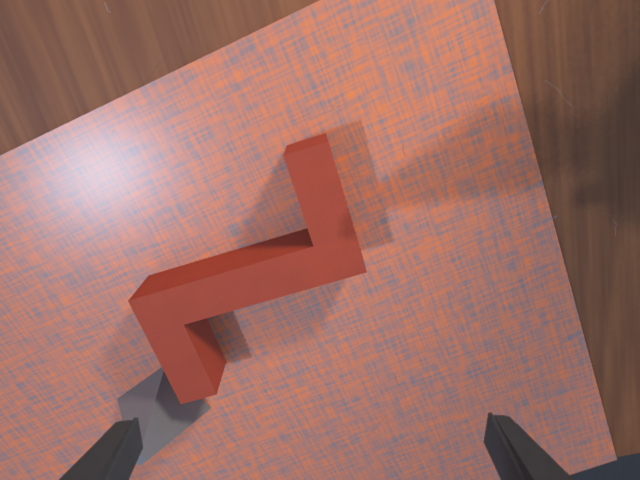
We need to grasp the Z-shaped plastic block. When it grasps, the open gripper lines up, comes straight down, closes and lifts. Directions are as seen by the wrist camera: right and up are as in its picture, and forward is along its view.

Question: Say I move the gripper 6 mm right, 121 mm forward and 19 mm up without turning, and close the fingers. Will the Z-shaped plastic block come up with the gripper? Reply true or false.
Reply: false

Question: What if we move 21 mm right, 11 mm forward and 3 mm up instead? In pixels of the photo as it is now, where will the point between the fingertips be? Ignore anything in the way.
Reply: (387, 402)

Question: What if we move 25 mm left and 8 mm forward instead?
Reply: (225, 417)

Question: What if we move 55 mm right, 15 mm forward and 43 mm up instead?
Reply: (500, 263)
